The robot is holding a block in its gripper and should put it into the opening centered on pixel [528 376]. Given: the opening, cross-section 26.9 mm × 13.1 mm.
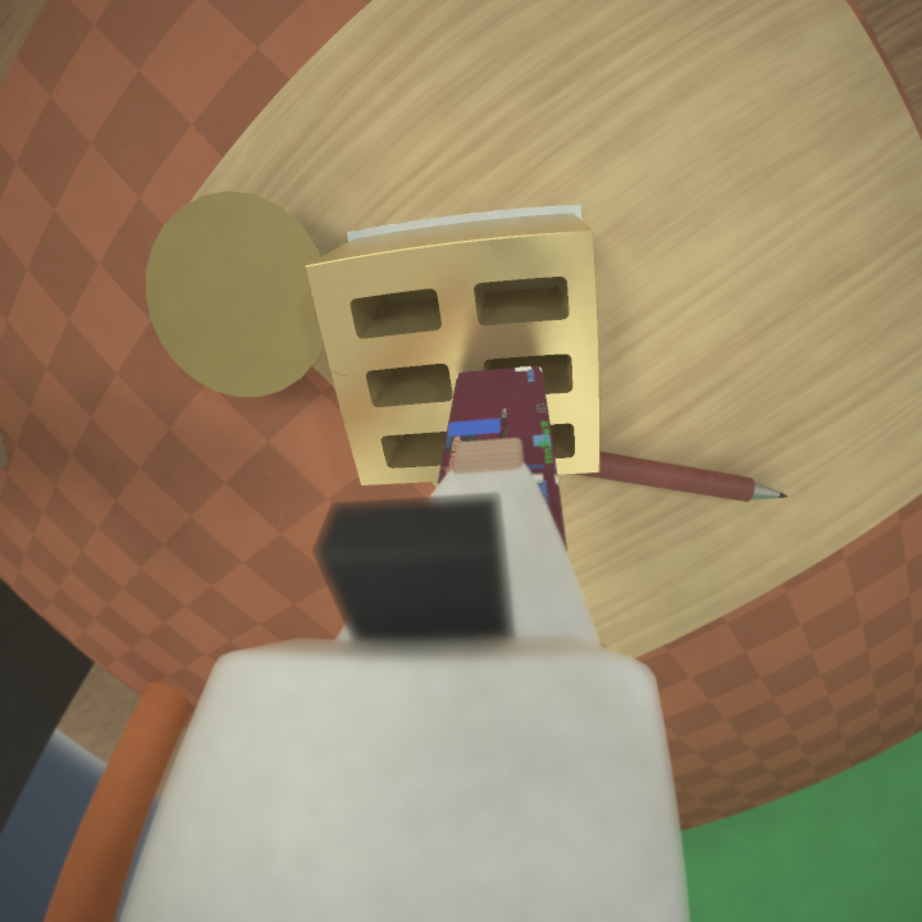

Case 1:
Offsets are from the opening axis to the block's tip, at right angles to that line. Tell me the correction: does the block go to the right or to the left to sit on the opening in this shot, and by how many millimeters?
To the right, 8.6 millimeters

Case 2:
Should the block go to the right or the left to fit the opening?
It should go to the right.

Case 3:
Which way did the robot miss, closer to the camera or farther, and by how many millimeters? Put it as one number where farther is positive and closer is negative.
+2.8 mm

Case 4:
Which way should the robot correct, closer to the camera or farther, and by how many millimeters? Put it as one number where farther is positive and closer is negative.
-2.8 mm

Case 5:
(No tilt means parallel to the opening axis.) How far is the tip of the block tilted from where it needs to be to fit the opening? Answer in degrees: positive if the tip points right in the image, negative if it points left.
-2°

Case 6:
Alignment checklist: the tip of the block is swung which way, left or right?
left

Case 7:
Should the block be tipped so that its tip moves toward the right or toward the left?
Its tip should move toward the right.

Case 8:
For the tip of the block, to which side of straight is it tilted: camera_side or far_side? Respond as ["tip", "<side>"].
["tip", "camera_side"]
